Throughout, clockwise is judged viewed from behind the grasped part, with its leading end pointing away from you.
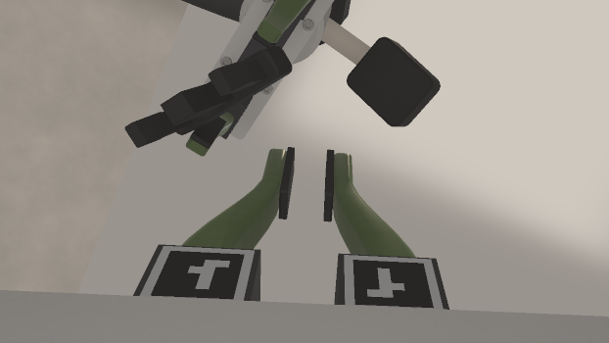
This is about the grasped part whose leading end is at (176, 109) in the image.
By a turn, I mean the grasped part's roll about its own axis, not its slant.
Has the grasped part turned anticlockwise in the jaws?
Yes
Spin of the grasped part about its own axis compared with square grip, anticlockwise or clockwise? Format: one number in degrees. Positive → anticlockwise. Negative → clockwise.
24
